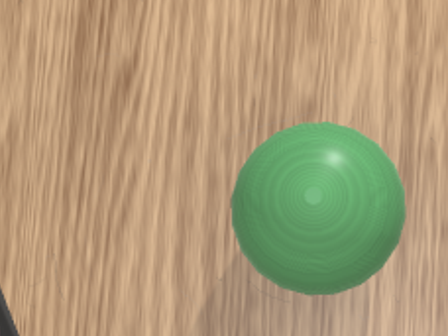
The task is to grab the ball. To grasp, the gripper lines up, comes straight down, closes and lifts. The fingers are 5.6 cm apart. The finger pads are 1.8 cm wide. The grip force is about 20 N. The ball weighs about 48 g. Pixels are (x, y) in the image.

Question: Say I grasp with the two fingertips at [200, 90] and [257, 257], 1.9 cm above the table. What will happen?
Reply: A finger hits the ball on the way in.
